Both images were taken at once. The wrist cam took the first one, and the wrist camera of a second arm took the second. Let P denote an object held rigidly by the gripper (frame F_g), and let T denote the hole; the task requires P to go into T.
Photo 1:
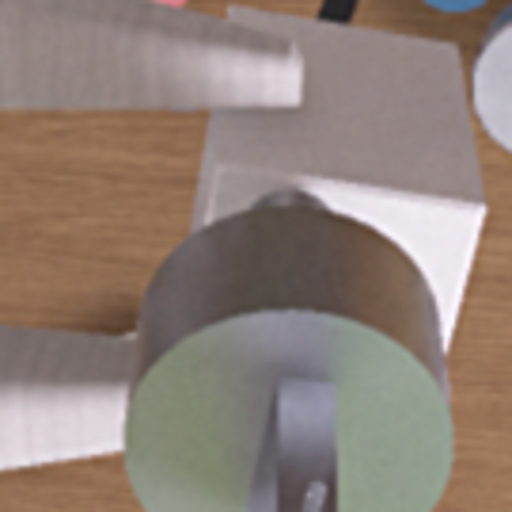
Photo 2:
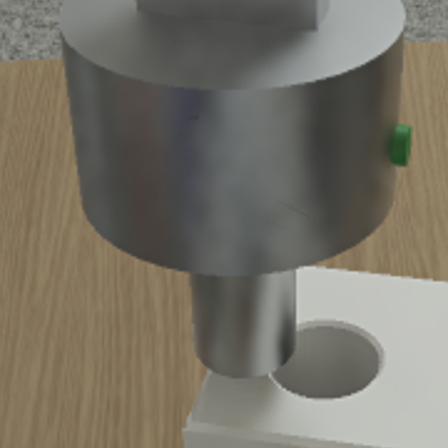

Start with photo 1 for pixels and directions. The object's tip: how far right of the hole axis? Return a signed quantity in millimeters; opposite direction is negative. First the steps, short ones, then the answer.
Tip at (289, 230), hole at (313, 278)
Gap along the axis ≈ 3.8 mm
Pushed straight in, it lands at (290, 213)
Its miss has a component of 23.1 px left
Scale that way ≈ 8.98 px/mm
Offset = 23.1 / 8.98 = 2.6 mm
Answer: -2.6
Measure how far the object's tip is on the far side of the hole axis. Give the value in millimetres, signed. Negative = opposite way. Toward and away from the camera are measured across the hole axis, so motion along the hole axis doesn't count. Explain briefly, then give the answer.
Photo 1: tip at (289, 230), hole at (313, 278)
Photo 2: tip at (245, 346), hole at (324, 357)
Let g be the gap along the axis, d the offset away from photo 1's camera, and s the offset to the right in photo 1
s ≈ -2.6 mm
In photo 1 it looks -5.2 mm out along the axis: 0.52 g + 0.85 d + 0.01 s = -5.2
In photo 2 it looks 1.3 mm out along the axis: 0.76 g - 0.01 d + 0.65 s = 1.3
Solving: g = 3.8 mm, d = -8.4 mm
Answer: -8.4
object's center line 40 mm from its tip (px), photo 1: (288, 460)
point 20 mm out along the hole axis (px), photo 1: (314, 380)
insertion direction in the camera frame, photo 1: [0.01, -0.55, 0.84]
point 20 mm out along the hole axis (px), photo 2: (324, 206)
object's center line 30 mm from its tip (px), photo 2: (236, 95)
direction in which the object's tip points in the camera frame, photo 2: [-0.03, 0.82, 0.57]
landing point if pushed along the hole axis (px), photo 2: (246, 373)
